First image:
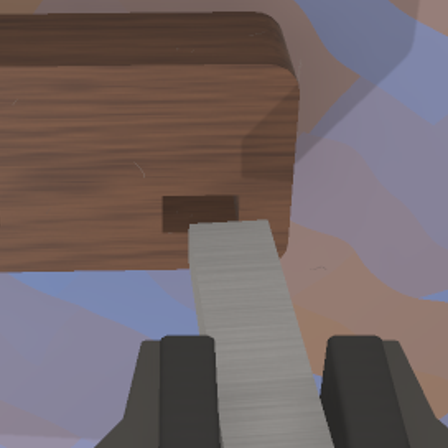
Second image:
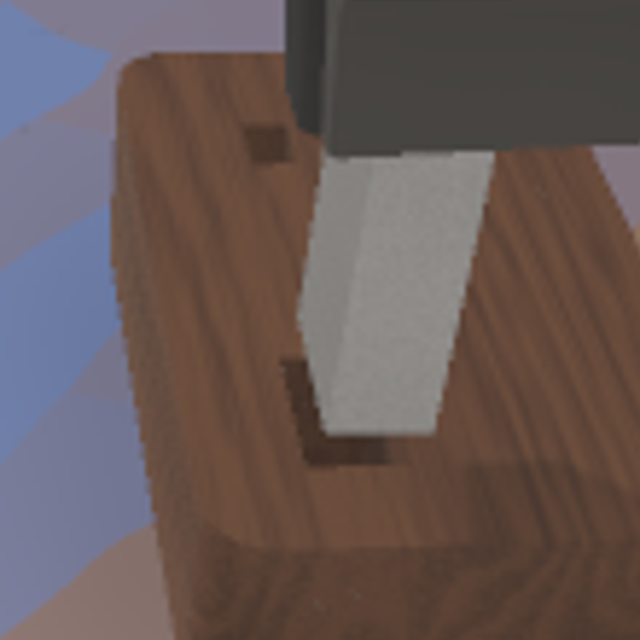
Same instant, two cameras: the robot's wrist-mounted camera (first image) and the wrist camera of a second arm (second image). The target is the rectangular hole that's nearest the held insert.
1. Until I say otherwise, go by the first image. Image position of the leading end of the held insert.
[227, 240]

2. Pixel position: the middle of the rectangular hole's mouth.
[200, 214]

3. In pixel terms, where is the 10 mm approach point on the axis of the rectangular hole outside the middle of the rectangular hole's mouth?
[203, 250]

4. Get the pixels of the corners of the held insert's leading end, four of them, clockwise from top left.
[189, 224], [267, 219], [265, 257], [188, 261]

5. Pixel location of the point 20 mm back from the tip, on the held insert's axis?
[245, 322]

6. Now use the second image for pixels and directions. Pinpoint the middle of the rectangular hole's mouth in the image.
[344, 410]

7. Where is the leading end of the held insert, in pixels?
[363, 373]

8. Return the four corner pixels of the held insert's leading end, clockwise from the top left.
[297, 316], [399, 316], [433, 433], [325, 434]

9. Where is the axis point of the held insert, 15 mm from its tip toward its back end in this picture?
[391, 228]

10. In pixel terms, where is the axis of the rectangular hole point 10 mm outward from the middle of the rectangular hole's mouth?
[357, 315]

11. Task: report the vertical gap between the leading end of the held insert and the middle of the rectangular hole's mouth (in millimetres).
7.6

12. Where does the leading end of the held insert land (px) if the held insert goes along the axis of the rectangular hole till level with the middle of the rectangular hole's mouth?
[353, 444]

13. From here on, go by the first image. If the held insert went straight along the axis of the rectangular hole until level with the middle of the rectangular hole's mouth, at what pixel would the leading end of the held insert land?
[224, 214]

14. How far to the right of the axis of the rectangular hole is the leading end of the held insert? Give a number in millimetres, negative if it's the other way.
4.6

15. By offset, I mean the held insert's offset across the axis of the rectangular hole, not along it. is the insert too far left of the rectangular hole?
no

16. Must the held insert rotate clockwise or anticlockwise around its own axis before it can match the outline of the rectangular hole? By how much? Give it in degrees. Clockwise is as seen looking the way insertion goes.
0°

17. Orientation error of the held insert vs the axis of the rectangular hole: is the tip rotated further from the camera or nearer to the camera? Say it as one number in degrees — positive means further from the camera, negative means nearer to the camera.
1

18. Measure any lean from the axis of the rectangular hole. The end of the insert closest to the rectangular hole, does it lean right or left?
It leans left.
